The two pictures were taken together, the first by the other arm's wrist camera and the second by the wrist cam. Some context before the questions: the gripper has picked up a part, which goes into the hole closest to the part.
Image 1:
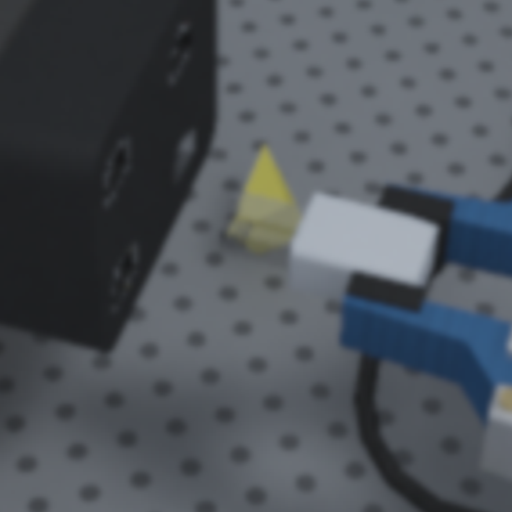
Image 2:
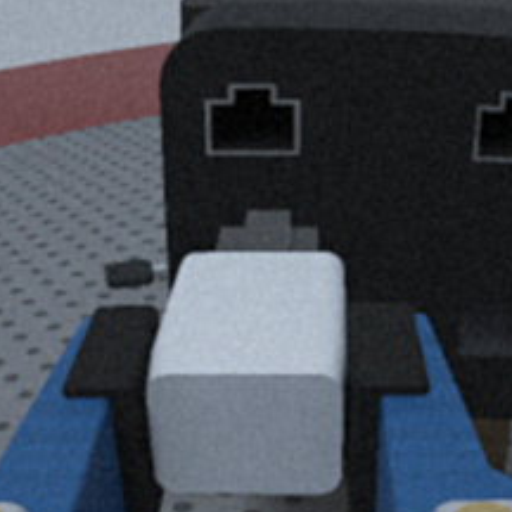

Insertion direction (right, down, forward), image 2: [-0.01, -0.56, 0.83]
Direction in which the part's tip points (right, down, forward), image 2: [0.01, -0.56, 0.83]
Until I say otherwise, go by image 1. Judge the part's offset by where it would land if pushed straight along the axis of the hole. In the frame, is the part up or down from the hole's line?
It's down from the line in the frame.
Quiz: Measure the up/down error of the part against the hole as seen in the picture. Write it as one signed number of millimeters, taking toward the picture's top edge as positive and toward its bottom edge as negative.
-4.1 mm
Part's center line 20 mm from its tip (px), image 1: (324, 246)
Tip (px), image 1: (230, 220)
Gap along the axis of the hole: 22.6 mm
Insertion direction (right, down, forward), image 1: [-0.95, -0.23, 0.20]
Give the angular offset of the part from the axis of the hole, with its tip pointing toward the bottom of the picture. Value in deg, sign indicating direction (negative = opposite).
-1
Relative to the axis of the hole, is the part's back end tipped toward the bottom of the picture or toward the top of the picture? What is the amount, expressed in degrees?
1 degree down
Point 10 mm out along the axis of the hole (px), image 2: (248, 146)
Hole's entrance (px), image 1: (117, 172)
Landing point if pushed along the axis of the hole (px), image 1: (125, 194)
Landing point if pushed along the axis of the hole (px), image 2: (275, 192)
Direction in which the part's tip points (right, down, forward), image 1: [-0.94, -0.25, 0.21]
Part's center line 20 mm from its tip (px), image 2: (260, 326)
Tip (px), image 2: (270, 252)
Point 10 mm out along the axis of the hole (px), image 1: (164, 183)
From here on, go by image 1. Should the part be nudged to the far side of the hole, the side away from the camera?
No
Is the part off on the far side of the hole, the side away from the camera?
Yes
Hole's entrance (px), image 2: (252, 127)
